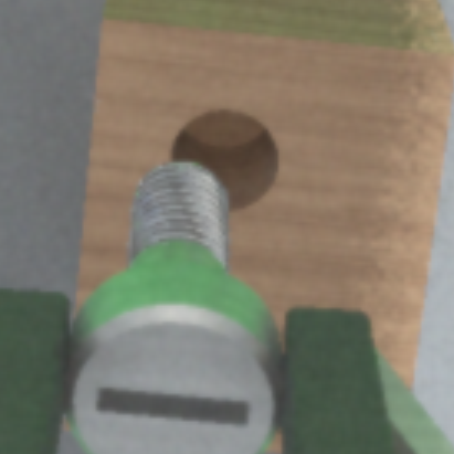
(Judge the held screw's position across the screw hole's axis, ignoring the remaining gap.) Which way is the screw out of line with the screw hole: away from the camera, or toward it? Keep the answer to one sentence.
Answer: It is out of line toward the camera.
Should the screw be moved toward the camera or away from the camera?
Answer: away from the camera
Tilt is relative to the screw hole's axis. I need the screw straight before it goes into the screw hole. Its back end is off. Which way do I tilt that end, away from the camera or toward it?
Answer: Toward the camera.
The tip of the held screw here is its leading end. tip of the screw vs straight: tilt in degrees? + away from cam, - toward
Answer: -7°
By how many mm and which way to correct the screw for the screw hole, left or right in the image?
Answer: 4 mm right
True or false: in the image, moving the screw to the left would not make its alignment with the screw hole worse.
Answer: False
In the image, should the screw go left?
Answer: No
